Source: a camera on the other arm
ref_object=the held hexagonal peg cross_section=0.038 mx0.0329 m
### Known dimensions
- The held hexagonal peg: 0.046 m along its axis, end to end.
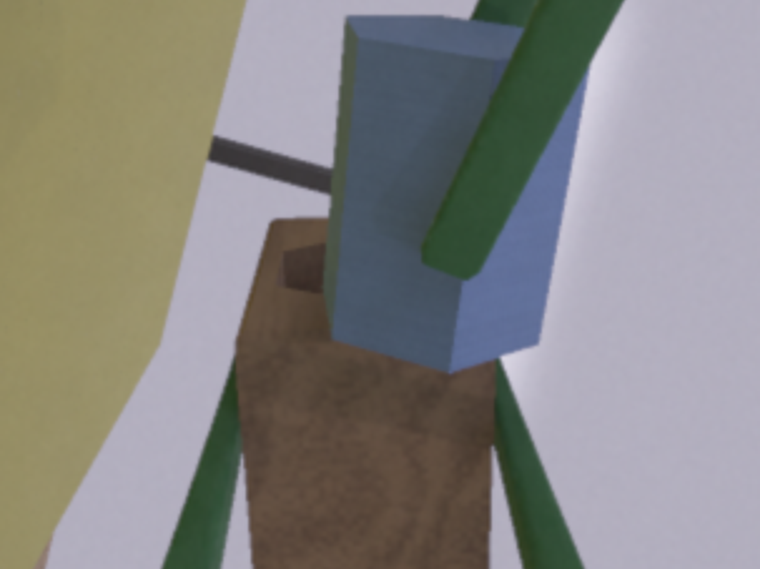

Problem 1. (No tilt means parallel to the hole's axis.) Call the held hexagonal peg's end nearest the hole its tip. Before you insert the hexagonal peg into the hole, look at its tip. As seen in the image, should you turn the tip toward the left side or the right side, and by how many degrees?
The right side, 7 degrees
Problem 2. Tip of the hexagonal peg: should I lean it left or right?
Right.
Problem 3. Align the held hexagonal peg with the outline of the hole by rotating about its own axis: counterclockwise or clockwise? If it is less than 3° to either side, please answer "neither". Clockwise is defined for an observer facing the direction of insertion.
clockwise
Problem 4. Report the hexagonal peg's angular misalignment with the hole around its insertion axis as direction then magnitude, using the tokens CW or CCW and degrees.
CCW 6
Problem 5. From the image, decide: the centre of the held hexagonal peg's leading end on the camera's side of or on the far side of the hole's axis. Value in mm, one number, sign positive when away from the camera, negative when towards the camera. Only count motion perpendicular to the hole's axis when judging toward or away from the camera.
-33
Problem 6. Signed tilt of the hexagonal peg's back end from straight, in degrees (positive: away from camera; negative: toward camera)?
-3°
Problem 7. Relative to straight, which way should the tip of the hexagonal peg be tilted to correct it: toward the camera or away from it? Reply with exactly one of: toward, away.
toward
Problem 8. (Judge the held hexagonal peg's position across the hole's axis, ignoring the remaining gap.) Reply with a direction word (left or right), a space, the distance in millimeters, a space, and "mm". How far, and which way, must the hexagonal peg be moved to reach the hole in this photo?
left 11 mm
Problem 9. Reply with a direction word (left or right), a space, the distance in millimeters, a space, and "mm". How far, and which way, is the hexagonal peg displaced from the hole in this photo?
right 11 mm
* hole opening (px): (364,265)
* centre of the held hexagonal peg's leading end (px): (426,315)
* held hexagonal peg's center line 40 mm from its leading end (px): (458,72)
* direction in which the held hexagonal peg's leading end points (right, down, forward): [-0.10, 0.92, 0.39]
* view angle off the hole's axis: 70°
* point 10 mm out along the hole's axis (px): (363,217)
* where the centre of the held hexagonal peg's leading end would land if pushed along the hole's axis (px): (426,332)
